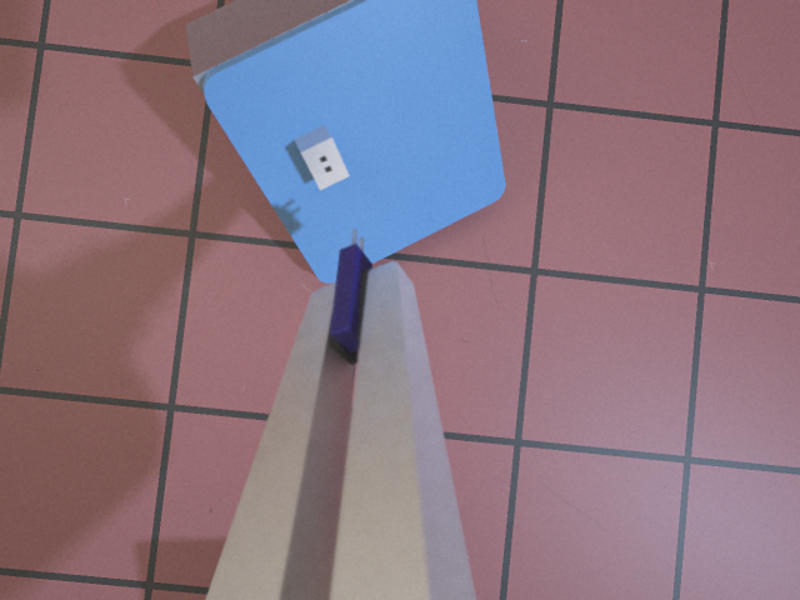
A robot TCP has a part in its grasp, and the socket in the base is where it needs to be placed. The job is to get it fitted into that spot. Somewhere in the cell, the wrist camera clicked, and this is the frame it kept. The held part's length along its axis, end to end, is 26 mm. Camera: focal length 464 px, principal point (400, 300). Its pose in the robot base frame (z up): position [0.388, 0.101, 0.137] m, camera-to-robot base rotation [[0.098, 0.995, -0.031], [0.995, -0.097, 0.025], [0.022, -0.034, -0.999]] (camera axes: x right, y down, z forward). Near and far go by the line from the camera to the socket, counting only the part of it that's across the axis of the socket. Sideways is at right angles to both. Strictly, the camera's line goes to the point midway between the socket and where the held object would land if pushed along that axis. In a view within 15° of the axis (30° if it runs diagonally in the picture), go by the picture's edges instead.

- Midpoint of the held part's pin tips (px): (358, 234)
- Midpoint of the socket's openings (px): (326, 164)
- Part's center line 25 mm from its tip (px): (349, 338)
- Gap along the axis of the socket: 18.1 mm
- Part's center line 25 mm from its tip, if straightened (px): (403, 318)
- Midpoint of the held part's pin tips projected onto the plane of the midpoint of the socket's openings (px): (335, 191)
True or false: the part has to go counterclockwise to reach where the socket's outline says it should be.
False.
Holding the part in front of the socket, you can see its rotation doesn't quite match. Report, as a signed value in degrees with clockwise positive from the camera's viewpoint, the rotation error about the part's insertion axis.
-10 degrees
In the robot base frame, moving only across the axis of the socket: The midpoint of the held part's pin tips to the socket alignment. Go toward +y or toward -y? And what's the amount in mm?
-y, 0.9 mm
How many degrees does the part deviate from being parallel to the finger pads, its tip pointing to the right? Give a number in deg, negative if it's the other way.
0
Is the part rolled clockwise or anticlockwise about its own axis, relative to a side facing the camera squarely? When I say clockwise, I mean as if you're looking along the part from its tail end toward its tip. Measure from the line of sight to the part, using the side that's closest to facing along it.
Anticlockwise
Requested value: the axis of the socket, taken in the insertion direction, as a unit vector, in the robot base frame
[-0.68, -0.27, -0.68]
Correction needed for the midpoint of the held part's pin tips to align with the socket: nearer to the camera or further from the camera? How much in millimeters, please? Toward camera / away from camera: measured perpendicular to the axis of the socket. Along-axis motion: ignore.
Nearer, 6.7 mm
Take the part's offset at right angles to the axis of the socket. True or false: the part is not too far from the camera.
False
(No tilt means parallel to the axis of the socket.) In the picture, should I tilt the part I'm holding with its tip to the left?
Yes
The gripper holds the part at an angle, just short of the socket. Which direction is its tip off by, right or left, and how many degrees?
Right, 22 degrees
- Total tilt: 22 degrees
